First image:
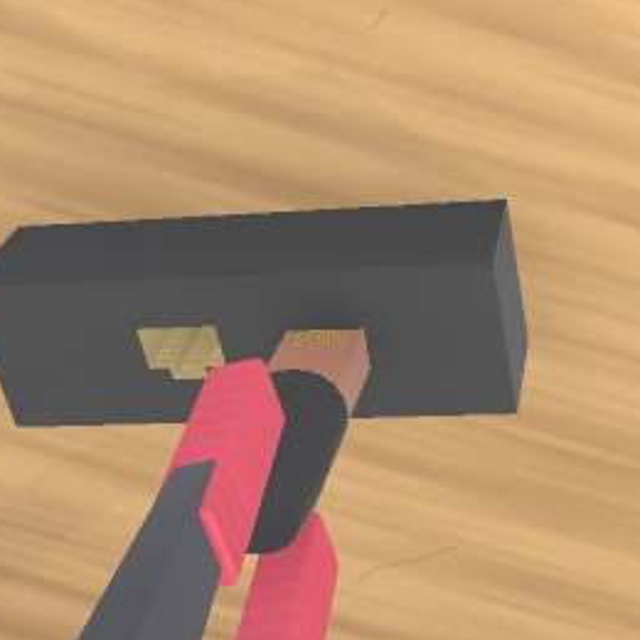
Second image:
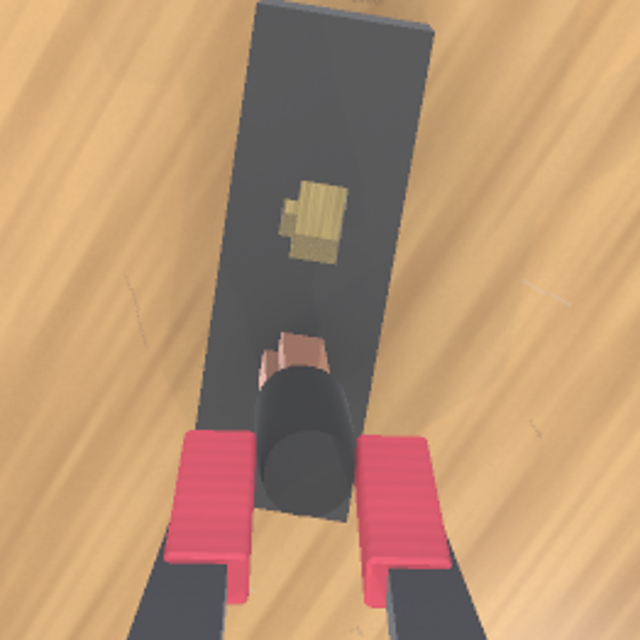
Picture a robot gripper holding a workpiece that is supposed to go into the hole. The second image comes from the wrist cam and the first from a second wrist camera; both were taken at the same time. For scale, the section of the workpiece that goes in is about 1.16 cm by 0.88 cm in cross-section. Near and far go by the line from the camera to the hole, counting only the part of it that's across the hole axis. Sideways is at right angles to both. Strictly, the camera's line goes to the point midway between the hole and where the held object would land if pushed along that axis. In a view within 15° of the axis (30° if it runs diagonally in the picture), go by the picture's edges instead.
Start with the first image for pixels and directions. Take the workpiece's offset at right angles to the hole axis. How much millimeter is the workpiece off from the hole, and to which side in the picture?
19.7 mm to the right
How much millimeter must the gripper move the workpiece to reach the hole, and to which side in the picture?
19.7 mm to the left
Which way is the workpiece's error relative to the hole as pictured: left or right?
Right
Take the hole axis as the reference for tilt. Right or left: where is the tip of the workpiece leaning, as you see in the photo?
right
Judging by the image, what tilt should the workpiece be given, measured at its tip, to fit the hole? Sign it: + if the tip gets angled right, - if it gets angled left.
-3°
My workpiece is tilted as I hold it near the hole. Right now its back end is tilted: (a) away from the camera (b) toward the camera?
b
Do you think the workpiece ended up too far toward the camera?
Yes
